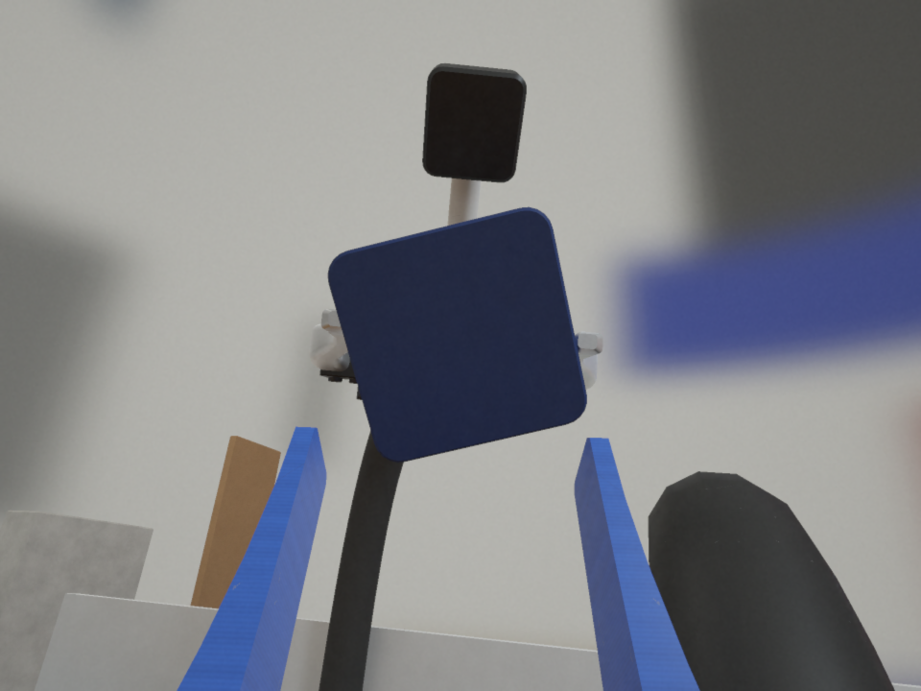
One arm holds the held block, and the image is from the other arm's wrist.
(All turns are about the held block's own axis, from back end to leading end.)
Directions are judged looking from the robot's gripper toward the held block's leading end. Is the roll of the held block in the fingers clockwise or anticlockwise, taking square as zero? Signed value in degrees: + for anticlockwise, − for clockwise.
-18.9

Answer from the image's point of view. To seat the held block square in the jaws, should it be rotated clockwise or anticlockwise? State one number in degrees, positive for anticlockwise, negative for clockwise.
-18.9

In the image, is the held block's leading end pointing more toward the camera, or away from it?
toward
